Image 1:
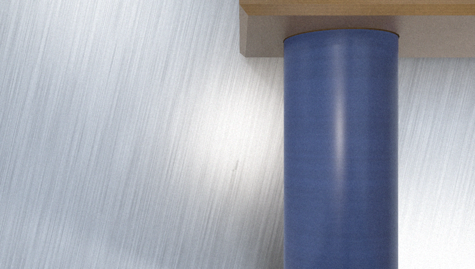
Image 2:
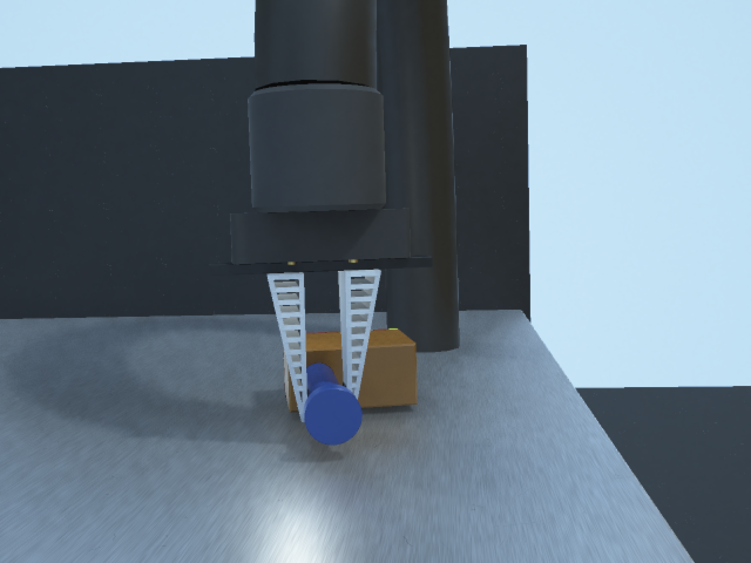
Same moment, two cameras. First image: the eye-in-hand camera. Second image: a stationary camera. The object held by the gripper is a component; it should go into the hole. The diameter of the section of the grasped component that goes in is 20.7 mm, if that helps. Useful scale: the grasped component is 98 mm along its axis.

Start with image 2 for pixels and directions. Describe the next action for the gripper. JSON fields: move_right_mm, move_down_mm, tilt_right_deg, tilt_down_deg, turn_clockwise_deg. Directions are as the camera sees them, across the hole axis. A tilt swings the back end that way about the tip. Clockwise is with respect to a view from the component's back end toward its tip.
{"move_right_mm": 0.0, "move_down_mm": 0.0, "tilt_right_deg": 0, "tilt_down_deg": 0, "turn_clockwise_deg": 0}
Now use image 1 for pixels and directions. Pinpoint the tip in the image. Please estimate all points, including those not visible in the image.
(339, 41)
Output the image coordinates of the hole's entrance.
(339, 40)
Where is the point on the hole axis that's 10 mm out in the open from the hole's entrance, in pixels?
(339, 94)
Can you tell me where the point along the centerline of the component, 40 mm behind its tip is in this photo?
(339, 256)
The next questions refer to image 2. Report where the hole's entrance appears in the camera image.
(318, 379)
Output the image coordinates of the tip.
(318, 379)
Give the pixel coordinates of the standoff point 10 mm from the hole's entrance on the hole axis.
(319, 382)
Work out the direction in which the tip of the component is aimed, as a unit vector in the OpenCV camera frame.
[-0.14, -0.09, 0.99]
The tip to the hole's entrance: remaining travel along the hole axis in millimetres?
0 mm
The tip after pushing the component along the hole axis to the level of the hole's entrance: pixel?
(318, 379)
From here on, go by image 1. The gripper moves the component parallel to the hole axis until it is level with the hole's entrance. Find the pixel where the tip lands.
(339, 40)
